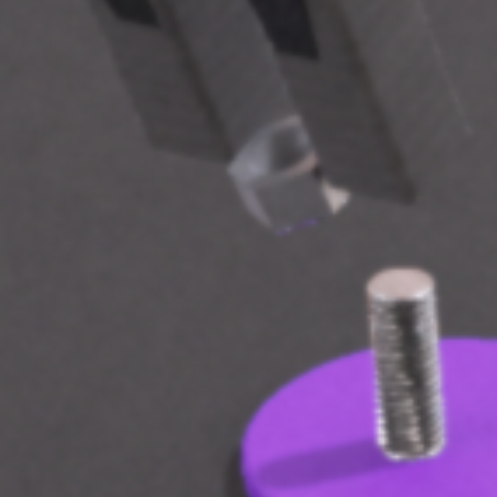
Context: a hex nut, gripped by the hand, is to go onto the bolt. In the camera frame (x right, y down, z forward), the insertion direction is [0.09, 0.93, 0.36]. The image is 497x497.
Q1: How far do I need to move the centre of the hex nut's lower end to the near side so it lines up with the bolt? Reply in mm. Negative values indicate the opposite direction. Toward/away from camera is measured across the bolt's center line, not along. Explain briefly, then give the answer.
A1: Leading end at (309, 194), bolt at (400, 283)
Gap along the axis ≈ 14.0 mm
Pushed straight on, it lands at (321, 336)
Its miss has a component of 47.6 px to the near side
Scale that way ≈ 5.45 px/mm
Offset = 47.6 / 5.45 = 8.7 mm
Answer: -8.7
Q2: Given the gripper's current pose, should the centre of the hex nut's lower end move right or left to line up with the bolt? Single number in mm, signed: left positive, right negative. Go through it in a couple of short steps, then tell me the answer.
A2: Leading end at (309, 194), bolt at (400, 283)
Gap along the axis ≈ 14.0 mm
Pushed straight on, it lands at (321, 336)
Its miss has a component of 83.2 px left
Scale that way ≈ 11.35 px/mm
Offset = 83.2 / 11.35 = 7.3 mm
Answer: -7.3
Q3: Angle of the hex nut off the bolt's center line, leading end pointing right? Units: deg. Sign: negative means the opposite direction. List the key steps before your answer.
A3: Leading end at (309, 194)
10 mm back along its center line: (260, 105)
If it were straight, that would be at (301, 90)
The difference has a component of 42.1 px left
At about 11.66 px/mm, that's 42.1 / 11.66 = 3.6 mm
Its top leans asin(3.6 / 10) = 21° that way, so its leading end points right
Answer: +21
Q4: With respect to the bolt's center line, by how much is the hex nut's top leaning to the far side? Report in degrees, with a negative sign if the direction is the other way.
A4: -5
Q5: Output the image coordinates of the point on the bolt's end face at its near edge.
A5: (401, 298)
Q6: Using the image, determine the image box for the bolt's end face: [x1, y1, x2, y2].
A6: [368, 267, 432, 298]
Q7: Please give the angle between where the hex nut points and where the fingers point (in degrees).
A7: 10
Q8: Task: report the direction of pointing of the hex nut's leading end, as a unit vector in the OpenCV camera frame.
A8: [0.44, 0.80, 0.39]
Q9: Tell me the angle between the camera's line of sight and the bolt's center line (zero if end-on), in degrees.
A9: 62
